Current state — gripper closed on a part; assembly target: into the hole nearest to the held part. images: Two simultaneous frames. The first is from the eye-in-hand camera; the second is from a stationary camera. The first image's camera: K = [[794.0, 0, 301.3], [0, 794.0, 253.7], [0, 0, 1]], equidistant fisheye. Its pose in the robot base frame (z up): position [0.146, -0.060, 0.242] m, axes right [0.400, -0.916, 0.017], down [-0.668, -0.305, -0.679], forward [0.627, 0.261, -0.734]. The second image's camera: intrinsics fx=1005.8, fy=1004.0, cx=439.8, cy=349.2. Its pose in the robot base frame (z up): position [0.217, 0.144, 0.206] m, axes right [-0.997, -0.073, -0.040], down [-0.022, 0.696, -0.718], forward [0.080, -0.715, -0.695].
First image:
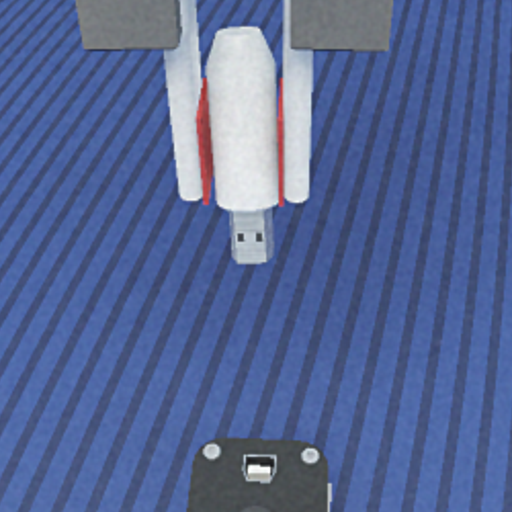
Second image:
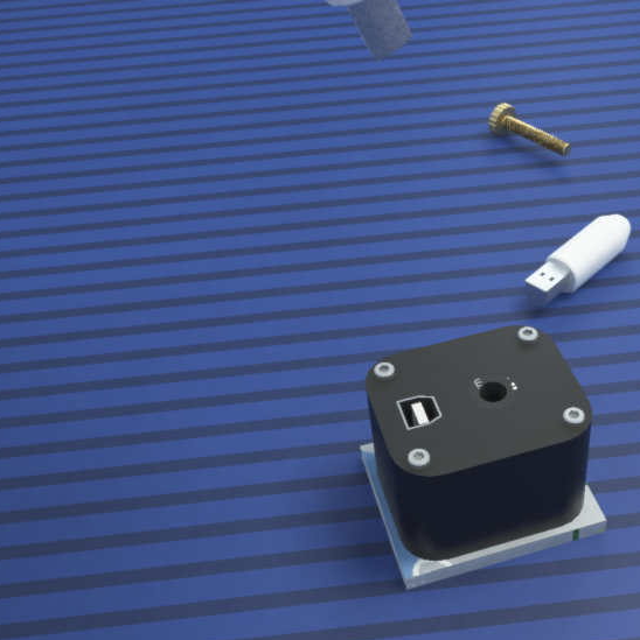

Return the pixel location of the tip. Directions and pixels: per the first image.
(253, 255)
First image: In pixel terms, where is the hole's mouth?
(259, 468)
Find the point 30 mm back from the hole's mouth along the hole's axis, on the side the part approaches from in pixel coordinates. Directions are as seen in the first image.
(256, 415)
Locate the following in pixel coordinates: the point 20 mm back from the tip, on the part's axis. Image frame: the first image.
(246, 159)
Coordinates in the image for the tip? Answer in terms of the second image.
(388, 40)
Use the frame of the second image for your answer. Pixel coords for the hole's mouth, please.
(419, 410)
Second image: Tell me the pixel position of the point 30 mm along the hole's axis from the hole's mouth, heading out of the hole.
(412, 313)
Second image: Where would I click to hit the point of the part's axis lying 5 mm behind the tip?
(377, 16)
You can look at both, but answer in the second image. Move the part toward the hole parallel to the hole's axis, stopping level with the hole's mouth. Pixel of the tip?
(418, 407)
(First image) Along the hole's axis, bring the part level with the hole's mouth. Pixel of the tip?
(263, 468)
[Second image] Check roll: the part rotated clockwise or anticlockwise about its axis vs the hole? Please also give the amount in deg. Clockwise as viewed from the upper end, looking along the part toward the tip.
1 deg anticlockwise
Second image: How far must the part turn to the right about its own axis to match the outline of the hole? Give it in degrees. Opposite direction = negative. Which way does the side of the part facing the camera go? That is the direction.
-1
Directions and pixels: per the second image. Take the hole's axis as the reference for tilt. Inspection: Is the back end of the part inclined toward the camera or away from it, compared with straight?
The back end is inclined 8° toward the camera.
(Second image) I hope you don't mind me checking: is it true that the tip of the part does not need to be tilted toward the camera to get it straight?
No
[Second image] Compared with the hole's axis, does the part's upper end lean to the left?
yes
